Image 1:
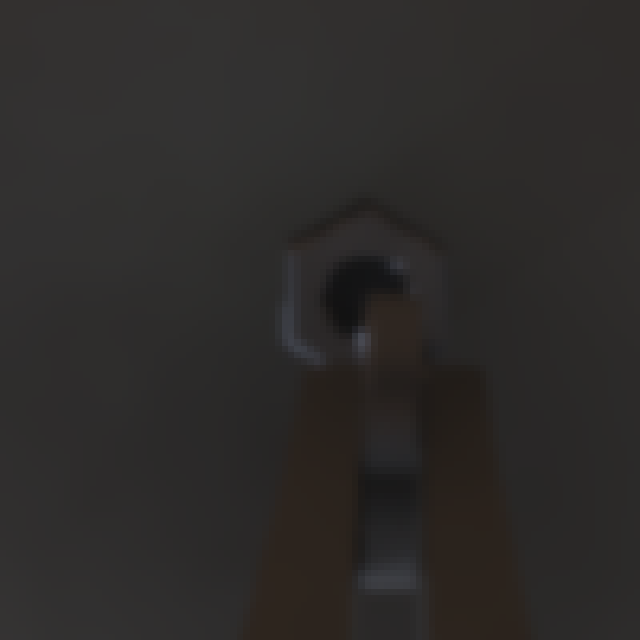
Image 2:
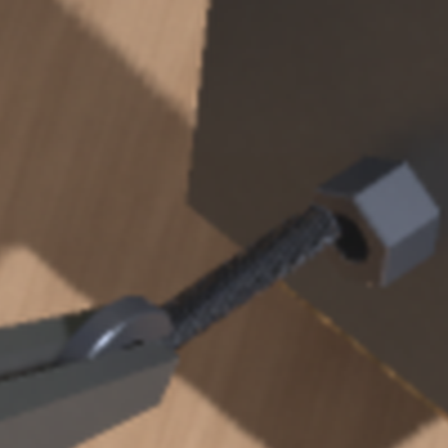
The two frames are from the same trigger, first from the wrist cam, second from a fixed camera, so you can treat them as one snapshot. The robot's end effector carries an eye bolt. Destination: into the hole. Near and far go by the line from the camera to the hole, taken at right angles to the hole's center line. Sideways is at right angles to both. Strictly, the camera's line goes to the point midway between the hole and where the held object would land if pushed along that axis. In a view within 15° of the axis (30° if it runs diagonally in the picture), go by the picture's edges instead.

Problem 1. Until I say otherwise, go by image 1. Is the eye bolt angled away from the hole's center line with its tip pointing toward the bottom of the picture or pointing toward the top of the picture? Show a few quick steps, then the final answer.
Tip at [394, 340]
30 mm back along its center line: [391, 412]
If it were straight, that would be at [408, 396]
The difference has a component of 15.2 px toward the bottom of the picture
At about 14.14 px/mm, that's 15.2 / 14.14 = 1.1 mm
Its back end leans asin(1.1 / 30) = 2° that way, so its tip points toward the top of the picture
So: Up
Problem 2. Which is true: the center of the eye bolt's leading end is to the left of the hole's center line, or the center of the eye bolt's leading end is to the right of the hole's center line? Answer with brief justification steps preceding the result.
Tip at [394, 340], hole at [366, 298]
Gap along the axis ≈ 2.8 mm
Pushed straight in, it lands at [392, 336]
Its miss has a component of 26.0 px to the right
Scale that way ≈ 11.98 px/mm
Offset = 26.0 / 11.98 = 2.2 mm
So: Right
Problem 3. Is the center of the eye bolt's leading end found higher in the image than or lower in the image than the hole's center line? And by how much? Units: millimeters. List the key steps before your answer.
Tip at [394, 340], hole at [366, 298]
Gap along the axis ≈ 2.8 mm
Pushed straight in, it lands at [392, 336]
Its miss has a component of 37.5 px toward the bottom of the picture
Scale that way ≈ 11.91 px/mm
Offset = 37.5 / 11.91 = 3.1 mm
So: 3.1 mm lower
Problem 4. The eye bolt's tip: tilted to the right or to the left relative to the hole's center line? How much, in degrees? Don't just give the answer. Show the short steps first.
Tip at [394, 340]
30 mm back along its center line: [391, 412]
If it were straight, that would be at [408, 396]
The difference has a component of 16.7 px to the left
At about 14.25 px/mm, that's 16.7 / 14.25 = 1.2 mm
Its back end leans asin(1.2 / 30) = 2° that way, so its tip points to the right
So: 2 degrees right
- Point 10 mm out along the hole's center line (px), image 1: [369, 313]
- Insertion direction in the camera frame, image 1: [-0.04, -0.07, 1.00]
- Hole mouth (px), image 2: [347, 239]
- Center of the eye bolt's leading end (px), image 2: [322, 222]
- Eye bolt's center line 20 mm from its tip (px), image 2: [215, 296]
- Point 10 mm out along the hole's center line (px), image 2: [292, 275]
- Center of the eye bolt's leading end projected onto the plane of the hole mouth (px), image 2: [337, 212]
